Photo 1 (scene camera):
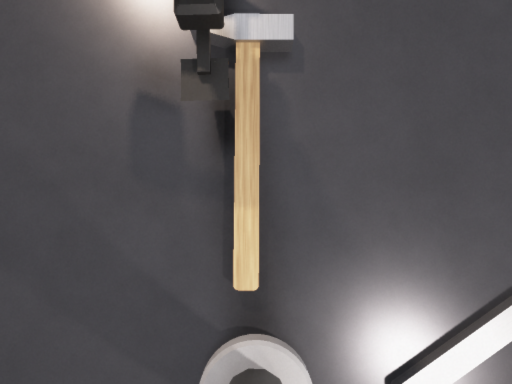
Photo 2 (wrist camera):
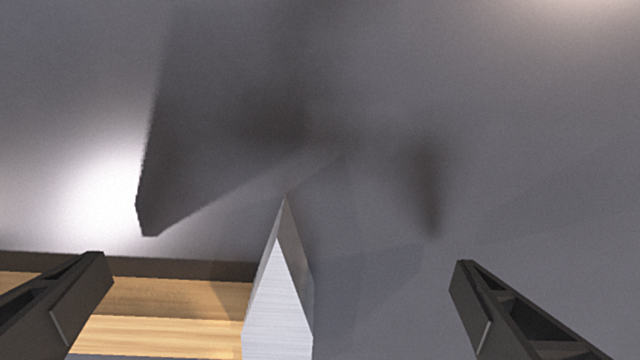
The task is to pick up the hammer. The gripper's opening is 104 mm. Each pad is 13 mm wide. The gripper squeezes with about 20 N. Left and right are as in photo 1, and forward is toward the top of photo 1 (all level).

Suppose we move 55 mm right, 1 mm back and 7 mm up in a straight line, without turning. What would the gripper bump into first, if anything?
The hammer
